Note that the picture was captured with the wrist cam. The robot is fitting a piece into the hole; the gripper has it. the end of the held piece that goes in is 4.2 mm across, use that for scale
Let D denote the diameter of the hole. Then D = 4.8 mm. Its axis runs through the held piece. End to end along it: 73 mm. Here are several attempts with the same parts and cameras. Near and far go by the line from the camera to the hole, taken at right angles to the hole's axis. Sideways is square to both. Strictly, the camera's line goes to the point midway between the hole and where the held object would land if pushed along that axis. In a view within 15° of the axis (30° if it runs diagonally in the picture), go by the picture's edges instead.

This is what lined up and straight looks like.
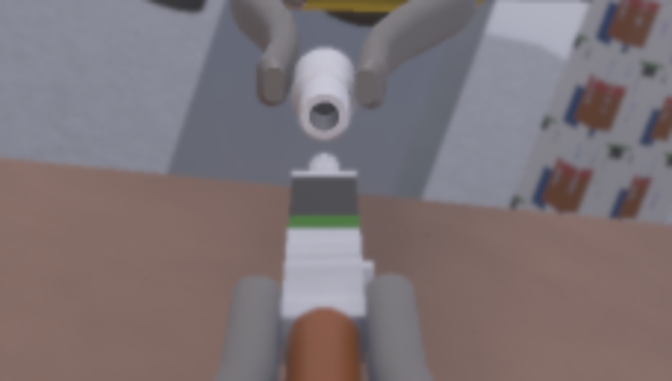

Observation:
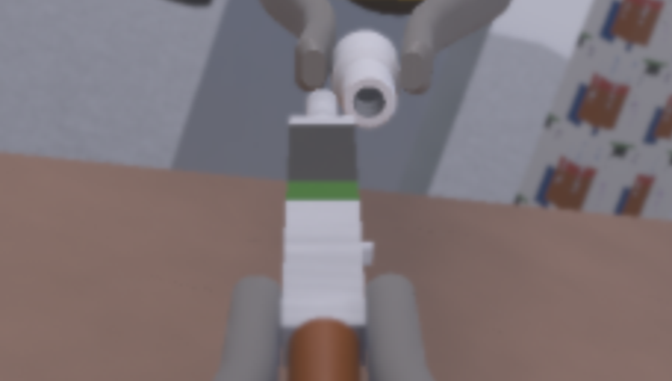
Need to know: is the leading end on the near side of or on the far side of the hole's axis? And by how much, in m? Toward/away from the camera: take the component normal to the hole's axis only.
0.004 m to the near side

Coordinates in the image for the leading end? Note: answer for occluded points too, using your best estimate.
(321, 102)

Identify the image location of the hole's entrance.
(369, 102)

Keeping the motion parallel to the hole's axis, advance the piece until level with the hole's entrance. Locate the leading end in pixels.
(322, 80)

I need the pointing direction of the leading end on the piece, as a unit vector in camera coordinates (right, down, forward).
[-0.08, -0.41, 0.91]

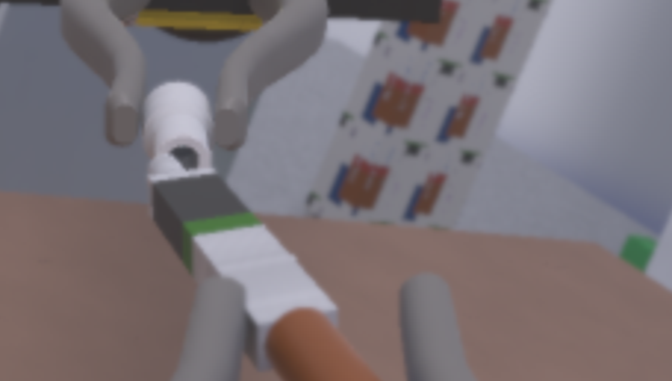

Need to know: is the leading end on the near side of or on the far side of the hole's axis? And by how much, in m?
0.003 m to the near side

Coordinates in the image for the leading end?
(163, 168)

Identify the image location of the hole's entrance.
(182, 161)

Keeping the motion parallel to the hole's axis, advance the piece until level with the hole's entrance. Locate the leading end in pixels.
(160, 140)

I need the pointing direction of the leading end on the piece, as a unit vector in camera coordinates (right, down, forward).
[-0.45, -0.23, 0.87]

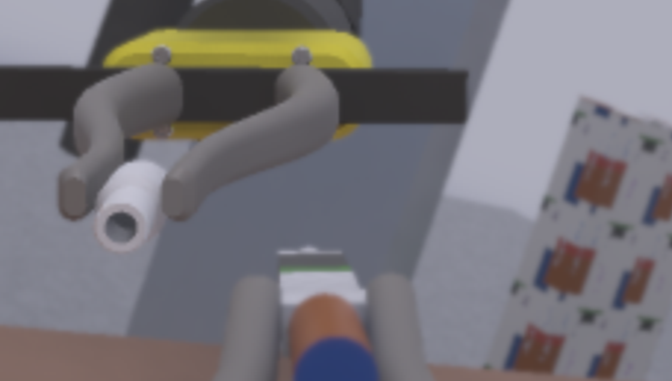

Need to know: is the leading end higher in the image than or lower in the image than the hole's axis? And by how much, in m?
0.002 m lower

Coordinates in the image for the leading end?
(308, 262)

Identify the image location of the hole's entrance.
(121, 227)

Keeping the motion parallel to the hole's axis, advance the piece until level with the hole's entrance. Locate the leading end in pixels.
(307, 237)

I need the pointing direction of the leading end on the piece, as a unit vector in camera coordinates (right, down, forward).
[-0.13, 0.06, 0.99]

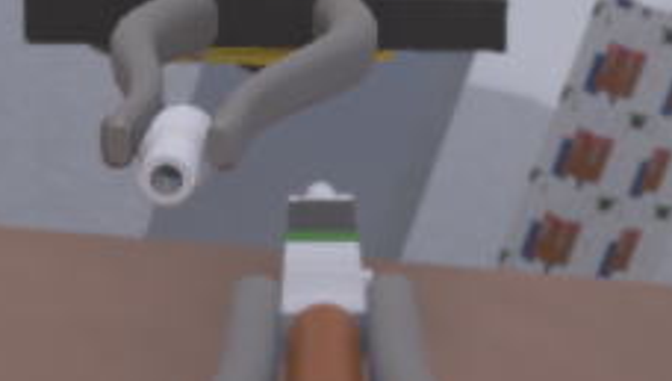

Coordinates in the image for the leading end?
(320, 197)

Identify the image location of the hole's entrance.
(166, 180)

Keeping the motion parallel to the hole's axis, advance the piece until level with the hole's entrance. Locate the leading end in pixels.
(320, 176)

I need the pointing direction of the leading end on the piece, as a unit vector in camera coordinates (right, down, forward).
[-0.09, -0.13, 0.99]

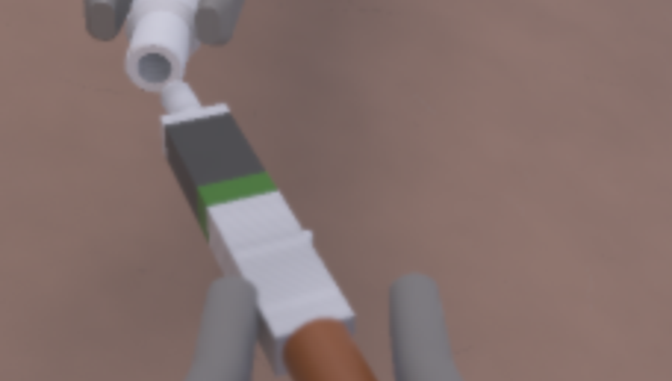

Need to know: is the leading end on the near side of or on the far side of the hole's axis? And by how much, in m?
0.002 m to the near side

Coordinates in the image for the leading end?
(175, 94)

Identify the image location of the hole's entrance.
(154, 68)

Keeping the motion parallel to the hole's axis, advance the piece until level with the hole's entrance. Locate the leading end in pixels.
(181, 63)

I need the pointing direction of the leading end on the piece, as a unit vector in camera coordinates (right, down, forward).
[-0.43, -0.44, 0.79]

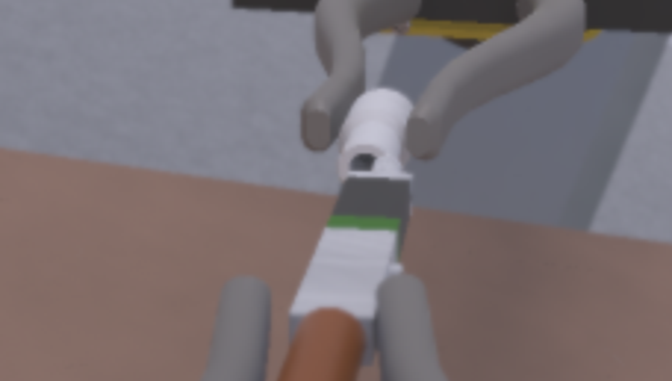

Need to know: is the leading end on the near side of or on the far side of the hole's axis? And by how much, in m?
0.002 m to the near side

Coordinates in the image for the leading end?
(387, 169)

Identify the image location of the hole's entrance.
(365, 169)

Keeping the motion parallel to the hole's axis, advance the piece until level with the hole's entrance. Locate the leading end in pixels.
(389, 163)

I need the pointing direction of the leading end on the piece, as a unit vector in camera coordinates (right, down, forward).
[0.08, -0.21, 0.97]

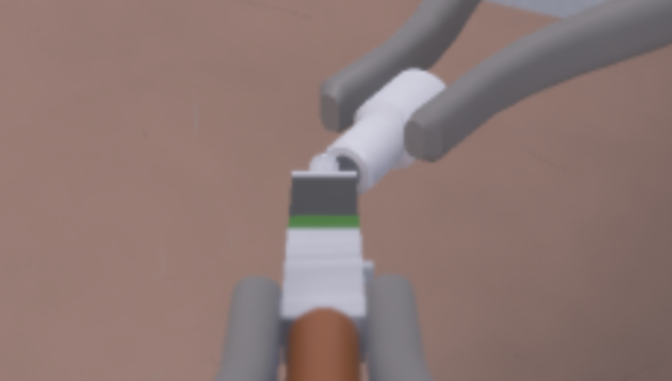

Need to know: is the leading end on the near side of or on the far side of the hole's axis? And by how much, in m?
0.002 m to the far side

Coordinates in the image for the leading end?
(324, 168)

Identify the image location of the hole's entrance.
(346, 170)

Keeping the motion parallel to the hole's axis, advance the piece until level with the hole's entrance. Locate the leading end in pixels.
(328, 163)

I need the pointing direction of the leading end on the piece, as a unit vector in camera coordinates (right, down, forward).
[-0.08, -0.21, 0.97]
